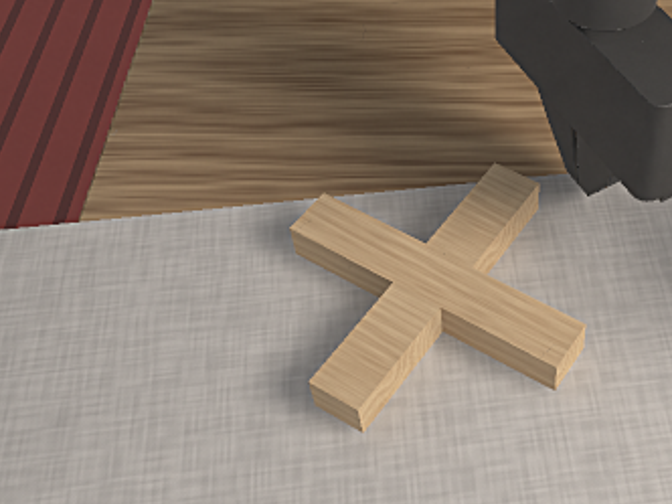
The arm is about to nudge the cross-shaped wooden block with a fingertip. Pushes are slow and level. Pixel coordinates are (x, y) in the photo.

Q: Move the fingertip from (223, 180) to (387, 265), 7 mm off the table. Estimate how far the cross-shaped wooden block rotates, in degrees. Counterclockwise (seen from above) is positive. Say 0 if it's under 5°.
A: 0
